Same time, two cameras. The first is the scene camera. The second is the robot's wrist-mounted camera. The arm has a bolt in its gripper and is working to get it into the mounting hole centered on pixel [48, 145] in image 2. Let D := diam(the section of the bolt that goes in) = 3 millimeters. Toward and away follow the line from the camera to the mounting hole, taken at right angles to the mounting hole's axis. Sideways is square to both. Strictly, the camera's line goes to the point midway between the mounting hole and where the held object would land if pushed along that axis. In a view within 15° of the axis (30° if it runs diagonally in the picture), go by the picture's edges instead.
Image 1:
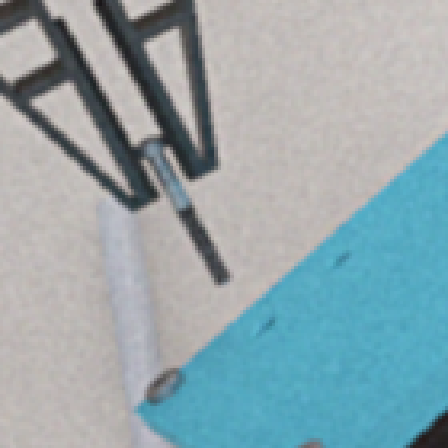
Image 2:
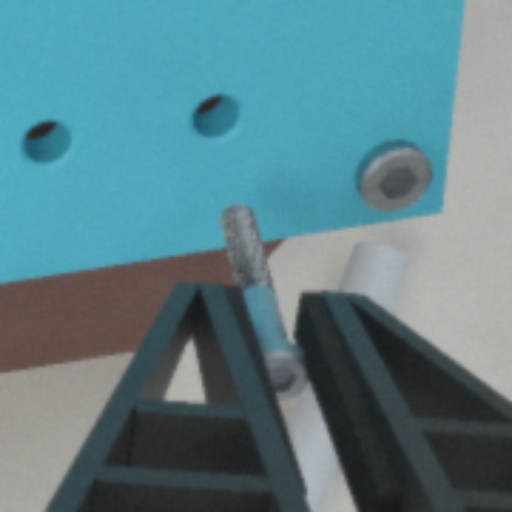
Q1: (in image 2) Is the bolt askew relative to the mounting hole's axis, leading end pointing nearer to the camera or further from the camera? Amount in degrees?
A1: Further, 8 deg
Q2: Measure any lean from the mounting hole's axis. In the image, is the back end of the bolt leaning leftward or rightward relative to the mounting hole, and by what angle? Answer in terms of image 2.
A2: Leftward, 9°
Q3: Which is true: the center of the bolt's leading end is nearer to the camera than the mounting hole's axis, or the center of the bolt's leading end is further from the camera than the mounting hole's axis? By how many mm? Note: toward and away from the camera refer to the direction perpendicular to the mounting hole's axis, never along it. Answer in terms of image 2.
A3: Further, 10.7 mm
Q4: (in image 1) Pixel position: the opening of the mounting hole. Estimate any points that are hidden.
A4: (337, 260)
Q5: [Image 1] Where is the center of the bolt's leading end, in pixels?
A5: (224, 281)
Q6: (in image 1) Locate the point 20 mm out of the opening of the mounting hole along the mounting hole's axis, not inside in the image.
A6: (255, 160)
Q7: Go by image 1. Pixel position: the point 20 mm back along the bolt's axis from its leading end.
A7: (162, 167)
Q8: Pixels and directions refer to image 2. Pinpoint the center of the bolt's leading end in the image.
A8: (237, 218)
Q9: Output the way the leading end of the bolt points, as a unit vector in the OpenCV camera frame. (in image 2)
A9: [0.04, -0.52, 0.86]
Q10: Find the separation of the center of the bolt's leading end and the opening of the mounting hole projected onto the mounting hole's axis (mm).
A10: 7.8 mm
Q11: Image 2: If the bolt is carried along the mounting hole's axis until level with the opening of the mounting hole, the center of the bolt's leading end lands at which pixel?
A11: (209, 172)
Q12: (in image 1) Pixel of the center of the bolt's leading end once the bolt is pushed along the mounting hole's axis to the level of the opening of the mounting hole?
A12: (256, 319)
